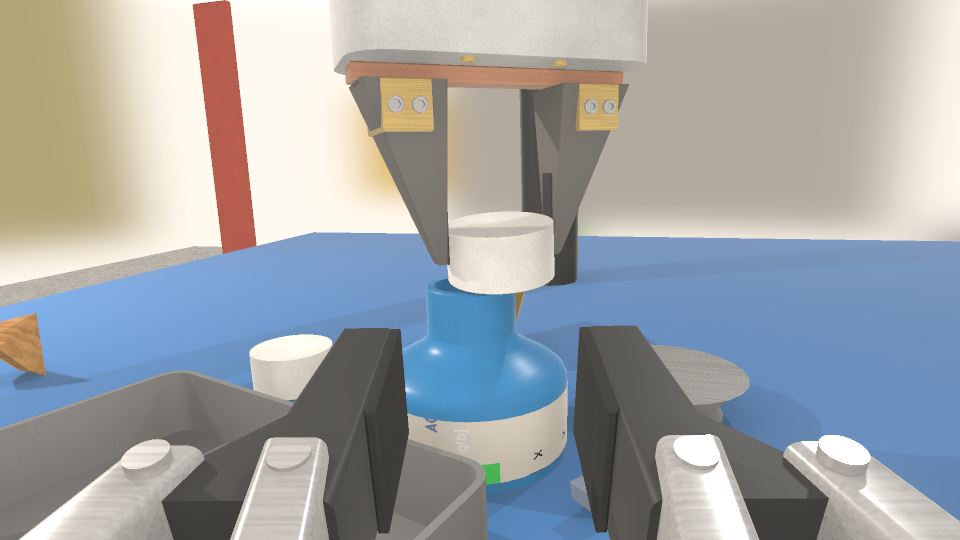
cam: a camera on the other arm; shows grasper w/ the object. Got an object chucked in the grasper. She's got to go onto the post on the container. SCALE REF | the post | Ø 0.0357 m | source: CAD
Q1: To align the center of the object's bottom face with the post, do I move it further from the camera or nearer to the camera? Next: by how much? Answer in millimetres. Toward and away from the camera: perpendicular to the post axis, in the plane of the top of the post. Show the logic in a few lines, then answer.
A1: Bottom at (501, 275), post at (470, 283)
Gap along the axis ≈ 3.3 mm
Pushed straight on, it lands at (501, 283)
Its miss has a component of 0.6 px nearer to the camera
Scale that way ≈ 0.57 px/mm
Offset = 0.6 / 0.57 = 1.1 mm
So: Further, 1.1 mm
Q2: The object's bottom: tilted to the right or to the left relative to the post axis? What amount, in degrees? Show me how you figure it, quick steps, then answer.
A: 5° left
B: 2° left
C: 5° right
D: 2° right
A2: Bottom at (501, 275)
20 mm back along its center line: (498, 226)
If it were straight, that would be at (500, 225)
The difference has a component of 2.0 px to the left
At about 2.59 px/mm, that's 2.0 / 2.59 = 0.8 mm
Its top leans asin(0.8 / 20) = 2° that way, so its bottom points to the right
So: D
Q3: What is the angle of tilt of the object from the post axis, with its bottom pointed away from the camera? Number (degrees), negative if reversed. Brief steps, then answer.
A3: If it were straight, the object would be seen about 78° from end-on
It's seen about 71° from end-on
Its top leans 78 - 71 = 7° nearer to the camera, so its bottom points further from the camera
So: 7
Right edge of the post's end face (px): (513, 282)
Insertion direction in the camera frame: [0.03, 0.98, 0.20]
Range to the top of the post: 21.7 cm
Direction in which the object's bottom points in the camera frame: [0.06, 0.95, 0.31]
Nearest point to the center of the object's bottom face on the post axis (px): (470, 275)
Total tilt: 7°
